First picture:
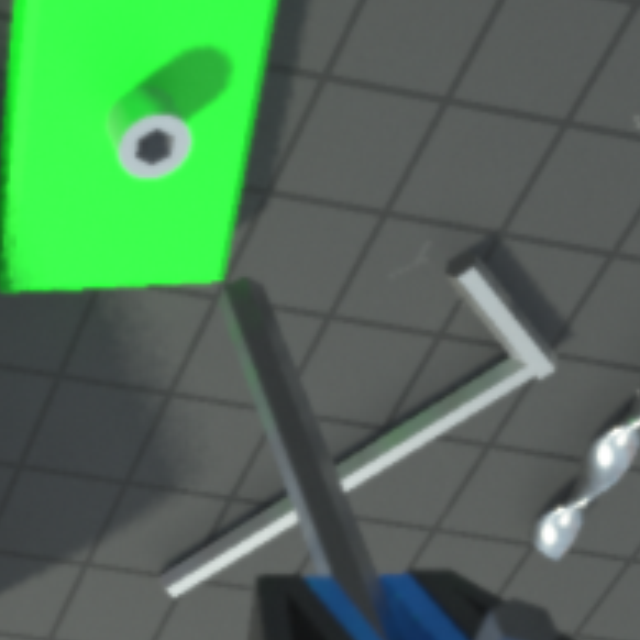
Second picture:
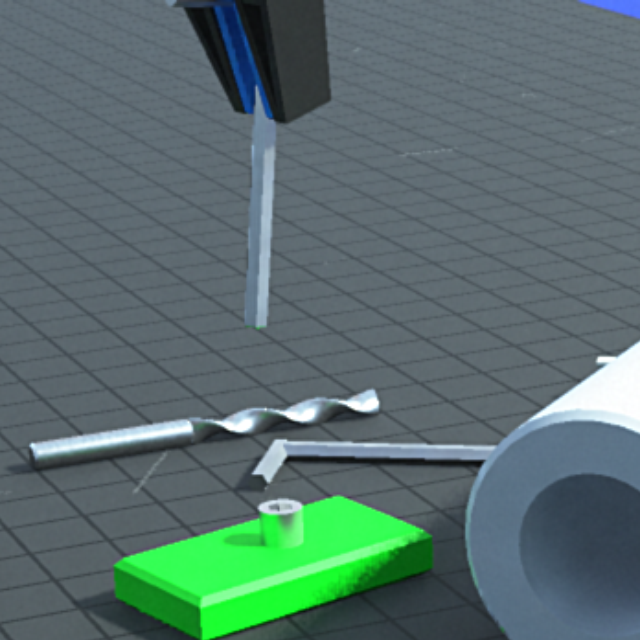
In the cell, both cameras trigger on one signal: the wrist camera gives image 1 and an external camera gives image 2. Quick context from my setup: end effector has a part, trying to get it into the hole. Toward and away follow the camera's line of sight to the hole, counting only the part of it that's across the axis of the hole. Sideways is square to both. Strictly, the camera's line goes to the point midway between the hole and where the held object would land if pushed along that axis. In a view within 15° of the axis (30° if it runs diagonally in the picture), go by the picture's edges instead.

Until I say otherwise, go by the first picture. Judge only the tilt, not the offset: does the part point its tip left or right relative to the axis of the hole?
right
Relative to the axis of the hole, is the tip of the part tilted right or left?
right
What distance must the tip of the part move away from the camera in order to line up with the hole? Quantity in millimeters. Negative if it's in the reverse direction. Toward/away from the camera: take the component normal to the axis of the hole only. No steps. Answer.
2.5
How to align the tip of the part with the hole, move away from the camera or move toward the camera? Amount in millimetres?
away, 2.5 mm
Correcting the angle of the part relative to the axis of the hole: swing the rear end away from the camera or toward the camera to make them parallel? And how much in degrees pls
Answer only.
toward, 6°
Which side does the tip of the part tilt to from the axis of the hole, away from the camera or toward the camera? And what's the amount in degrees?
toward, 6°
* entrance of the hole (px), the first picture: (154, 147)
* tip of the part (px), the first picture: (239, 292)
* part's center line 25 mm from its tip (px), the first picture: (343, 564)
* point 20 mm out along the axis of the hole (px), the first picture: (219, 284)
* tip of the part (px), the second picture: (255, 325)
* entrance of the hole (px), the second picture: (280, 506)
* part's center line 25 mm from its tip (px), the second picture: (264, 127)
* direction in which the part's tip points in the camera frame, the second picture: [-0.05, 0.96, 0.28]
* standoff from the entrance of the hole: 25.0 mm
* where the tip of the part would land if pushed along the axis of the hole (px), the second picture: (264, 512)
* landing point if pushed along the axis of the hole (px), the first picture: (155, 116)
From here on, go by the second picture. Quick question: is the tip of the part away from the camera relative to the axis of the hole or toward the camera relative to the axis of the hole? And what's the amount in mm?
toward, 1.8 mm
